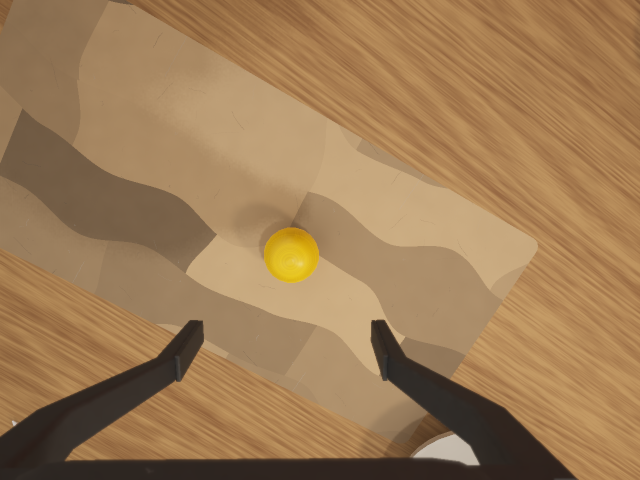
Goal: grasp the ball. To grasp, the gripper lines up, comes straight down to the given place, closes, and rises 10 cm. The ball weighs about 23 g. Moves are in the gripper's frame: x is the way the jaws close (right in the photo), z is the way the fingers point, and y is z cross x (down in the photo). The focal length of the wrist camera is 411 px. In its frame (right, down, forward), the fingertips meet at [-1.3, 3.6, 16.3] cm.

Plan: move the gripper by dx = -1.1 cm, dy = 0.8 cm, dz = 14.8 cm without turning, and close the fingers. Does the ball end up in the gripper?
Yes

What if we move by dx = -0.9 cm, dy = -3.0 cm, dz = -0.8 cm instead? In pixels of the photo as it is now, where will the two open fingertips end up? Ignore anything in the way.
[169, 263] and [352, 263]

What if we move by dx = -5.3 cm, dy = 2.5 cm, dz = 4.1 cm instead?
[120, 342] and [252, 342]

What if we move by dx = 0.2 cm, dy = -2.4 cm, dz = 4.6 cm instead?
[229, 245] and [363, 245]
